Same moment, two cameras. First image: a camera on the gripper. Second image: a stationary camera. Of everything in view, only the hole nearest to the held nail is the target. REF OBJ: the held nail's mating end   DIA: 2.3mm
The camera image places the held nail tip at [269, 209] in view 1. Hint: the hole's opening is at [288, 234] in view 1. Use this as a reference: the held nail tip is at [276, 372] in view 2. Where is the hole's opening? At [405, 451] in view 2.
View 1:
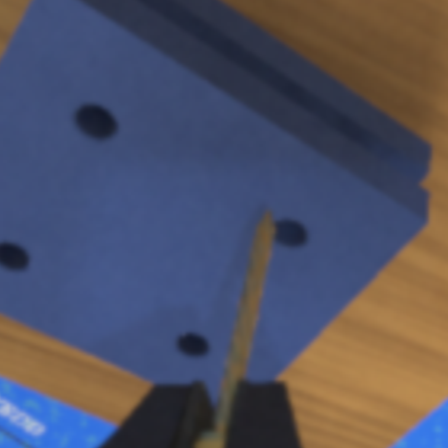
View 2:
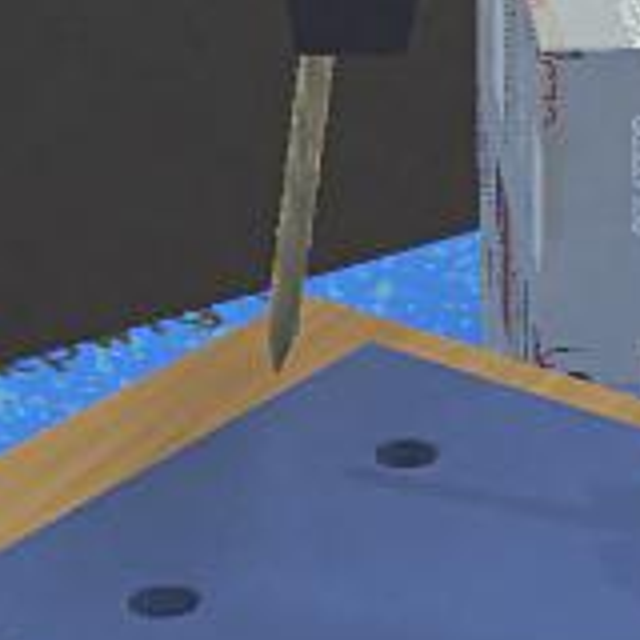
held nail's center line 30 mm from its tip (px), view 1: [228, 404]
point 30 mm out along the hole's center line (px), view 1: [256, 391]
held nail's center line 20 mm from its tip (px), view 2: [308, 127]
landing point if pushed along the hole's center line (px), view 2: [279, 456]
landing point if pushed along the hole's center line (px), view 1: [277, 178]

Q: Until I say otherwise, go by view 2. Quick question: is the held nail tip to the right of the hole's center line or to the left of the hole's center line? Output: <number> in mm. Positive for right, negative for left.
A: -9.4

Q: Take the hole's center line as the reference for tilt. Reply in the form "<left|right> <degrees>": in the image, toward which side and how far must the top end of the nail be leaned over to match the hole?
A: left 8

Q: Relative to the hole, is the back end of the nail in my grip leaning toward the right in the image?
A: Yes

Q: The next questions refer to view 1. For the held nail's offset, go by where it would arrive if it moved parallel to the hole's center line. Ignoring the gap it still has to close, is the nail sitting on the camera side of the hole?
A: Yes

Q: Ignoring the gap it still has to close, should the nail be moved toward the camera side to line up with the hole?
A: No
